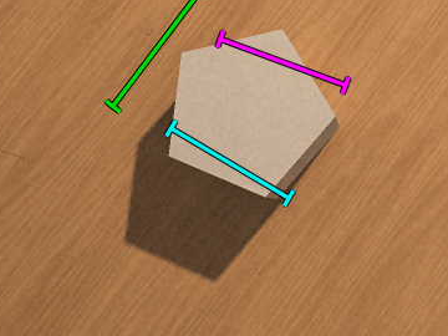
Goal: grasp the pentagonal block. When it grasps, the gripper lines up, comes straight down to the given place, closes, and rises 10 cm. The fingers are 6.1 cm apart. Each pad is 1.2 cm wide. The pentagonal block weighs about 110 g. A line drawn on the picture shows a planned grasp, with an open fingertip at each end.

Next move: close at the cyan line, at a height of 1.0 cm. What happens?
It's held firmly, and lifts cleanly.
